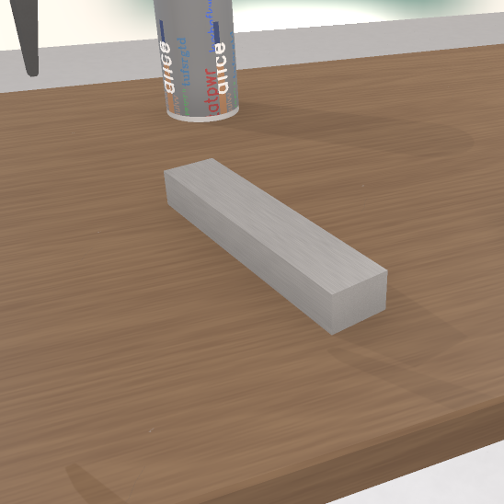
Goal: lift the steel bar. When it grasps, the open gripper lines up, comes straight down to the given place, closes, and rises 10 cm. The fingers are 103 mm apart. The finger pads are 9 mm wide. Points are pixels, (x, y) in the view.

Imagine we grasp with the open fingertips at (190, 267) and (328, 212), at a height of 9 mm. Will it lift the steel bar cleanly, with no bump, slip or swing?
Yes.
